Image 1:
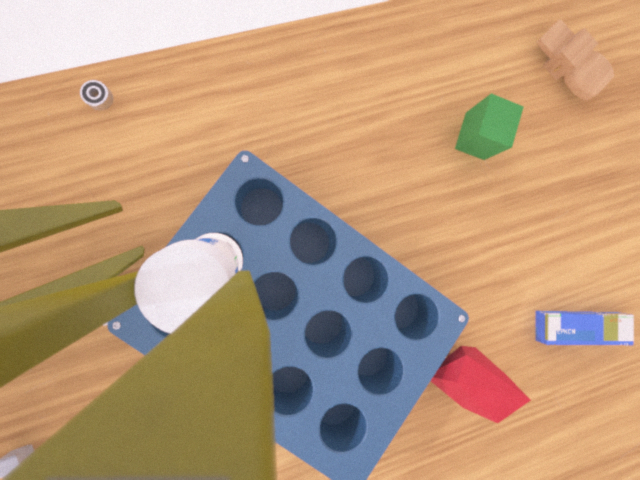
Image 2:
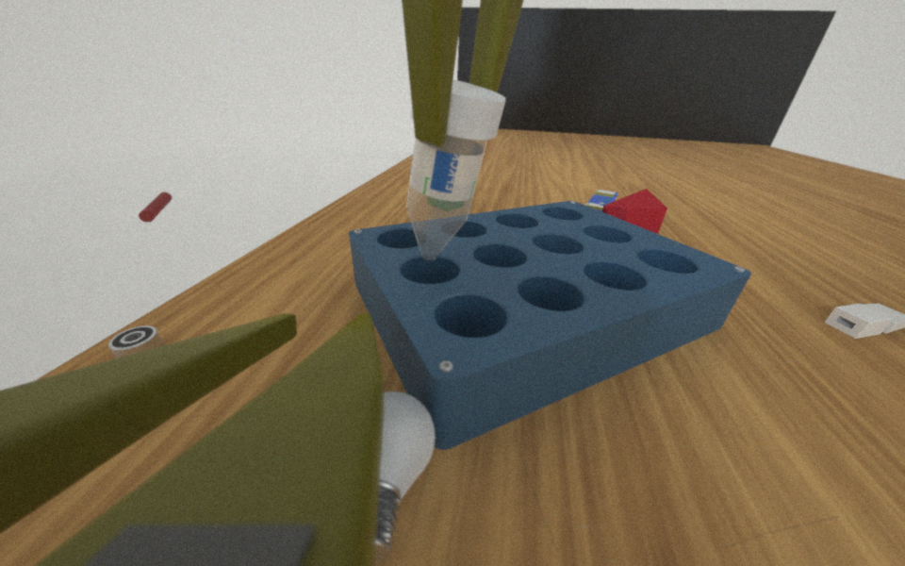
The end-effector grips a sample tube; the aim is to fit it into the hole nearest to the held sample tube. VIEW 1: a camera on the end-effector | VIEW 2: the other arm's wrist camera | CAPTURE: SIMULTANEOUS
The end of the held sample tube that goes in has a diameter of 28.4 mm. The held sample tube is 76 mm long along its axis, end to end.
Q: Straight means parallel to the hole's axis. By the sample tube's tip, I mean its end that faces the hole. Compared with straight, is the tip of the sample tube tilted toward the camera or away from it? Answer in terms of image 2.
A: The tip is tilted 8° away from the camera.
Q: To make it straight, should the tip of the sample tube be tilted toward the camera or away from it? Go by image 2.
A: The tip should be tilted 8° toward the camera.
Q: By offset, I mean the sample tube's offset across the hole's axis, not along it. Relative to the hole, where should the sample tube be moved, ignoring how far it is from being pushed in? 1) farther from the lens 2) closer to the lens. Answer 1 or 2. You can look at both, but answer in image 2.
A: 2
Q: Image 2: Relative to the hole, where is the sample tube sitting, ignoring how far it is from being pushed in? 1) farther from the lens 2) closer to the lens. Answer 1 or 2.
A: 1
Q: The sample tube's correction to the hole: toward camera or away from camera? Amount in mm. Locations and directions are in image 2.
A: Toward camera, 6 mm.
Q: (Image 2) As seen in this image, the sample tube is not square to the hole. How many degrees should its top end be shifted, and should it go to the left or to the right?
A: 9 degrees, to the left
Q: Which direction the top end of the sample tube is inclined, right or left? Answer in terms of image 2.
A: It is inclined to the right.
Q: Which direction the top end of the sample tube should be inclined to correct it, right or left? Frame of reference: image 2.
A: It should be inclined to the left.
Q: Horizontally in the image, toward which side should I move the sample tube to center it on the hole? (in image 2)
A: The right.
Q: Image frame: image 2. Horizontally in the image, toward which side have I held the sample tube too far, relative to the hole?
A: The left.
